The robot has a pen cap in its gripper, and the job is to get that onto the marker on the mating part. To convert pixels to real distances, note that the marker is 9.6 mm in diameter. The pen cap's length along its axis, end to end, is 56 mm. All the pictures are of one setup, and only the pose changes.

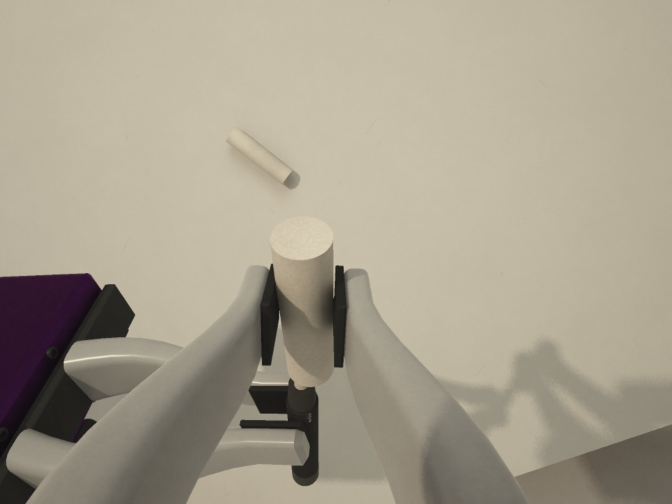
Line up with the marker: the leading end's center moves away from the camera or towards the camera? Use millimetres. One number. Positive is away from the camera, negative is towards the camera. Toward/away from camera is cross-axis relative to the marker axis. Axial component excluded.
+0.5

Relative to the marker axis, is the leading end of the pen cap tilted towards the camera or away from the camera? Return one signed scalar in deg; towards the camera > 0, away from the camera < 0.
-1

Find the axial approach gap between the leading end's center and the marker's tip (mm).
3.8 mm

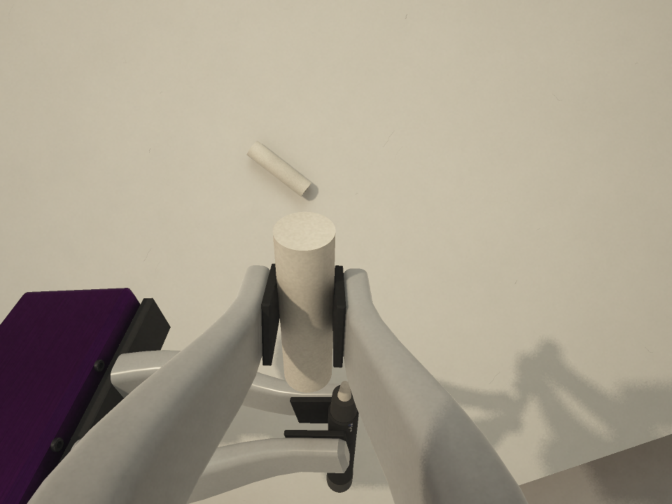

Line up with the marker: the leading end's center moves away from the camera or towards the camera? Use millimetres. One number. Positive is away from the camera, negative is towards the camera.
+4.7

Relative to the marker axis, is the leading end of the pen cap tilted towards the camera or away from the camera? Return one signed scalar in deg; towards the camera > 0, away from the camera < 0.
+3

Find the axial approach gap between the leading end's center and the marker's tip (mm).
14.5 mm

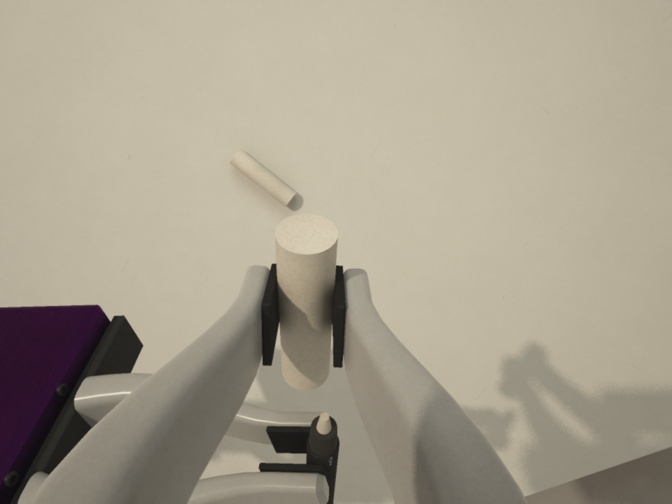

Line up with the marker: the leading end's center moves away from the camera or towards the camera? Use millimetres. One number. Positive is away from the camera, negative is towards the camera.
-8.8

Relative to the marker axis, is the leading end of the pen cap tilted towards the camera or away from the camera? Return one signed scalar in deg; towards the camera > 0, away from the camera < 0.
0

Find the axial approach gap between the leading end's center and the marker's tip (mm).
12.1 mm

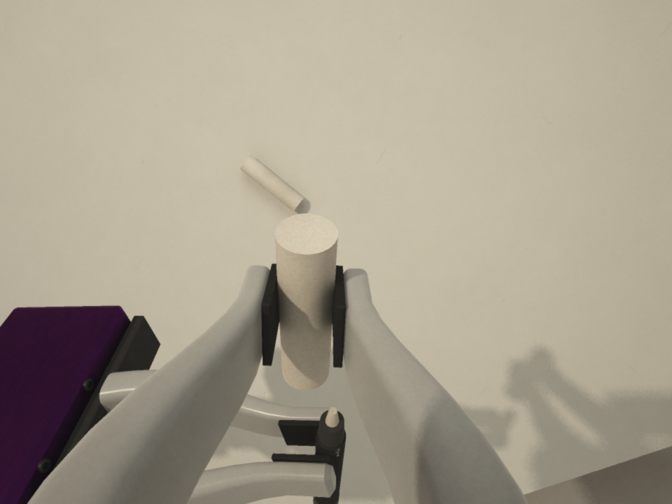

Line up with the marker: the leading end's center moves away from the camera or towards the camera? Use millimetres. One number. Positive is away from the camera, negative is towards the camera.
-0.6

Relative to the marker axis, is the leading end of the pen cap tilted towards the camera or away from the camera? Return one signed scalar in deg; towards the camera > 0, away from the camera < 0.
0

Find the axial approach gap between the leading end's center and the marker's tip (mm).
23.0 mm

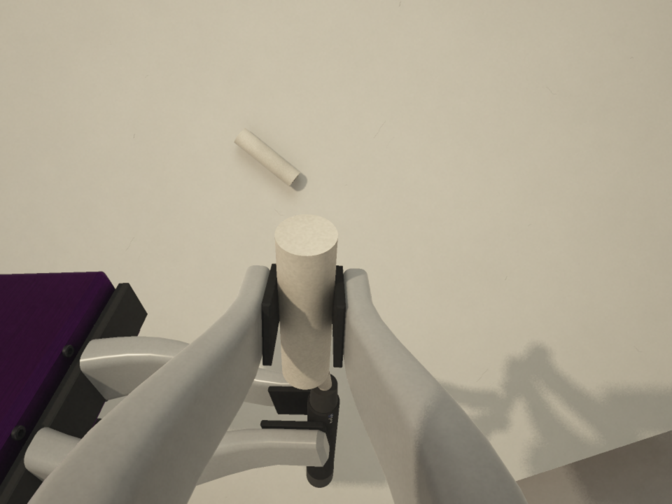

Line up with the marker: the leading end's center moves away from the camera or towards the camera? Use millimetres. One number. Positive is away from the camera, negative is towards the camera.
+1.3

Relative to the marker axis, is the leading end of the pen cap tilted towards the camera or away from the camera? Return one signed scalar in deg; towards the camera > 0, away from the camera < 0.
0

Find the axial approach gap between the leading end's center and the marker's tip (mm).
3.8 mm

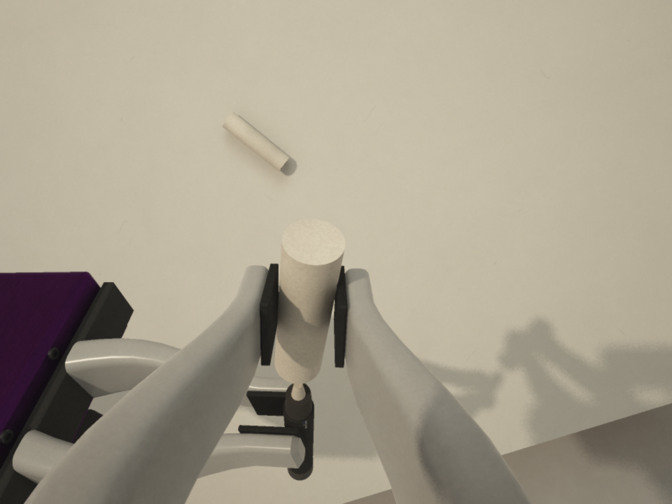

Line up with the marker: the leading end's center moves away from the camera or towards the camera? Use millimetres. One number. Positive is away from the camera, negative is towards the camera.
-1.6

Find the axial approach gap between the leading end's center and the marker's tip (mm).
11.2 mm

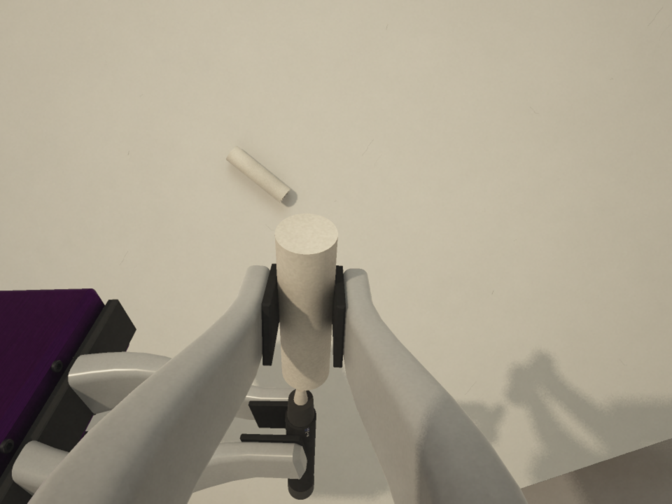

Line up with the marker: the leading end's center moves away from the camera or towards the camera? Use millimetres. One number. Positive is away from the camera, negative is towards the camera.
+2.5

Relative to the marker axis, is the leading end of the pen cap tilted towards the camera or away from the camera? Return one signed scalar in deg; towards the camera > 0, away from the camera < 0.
0

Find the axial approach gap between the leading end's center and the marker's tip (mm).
14.1 mm
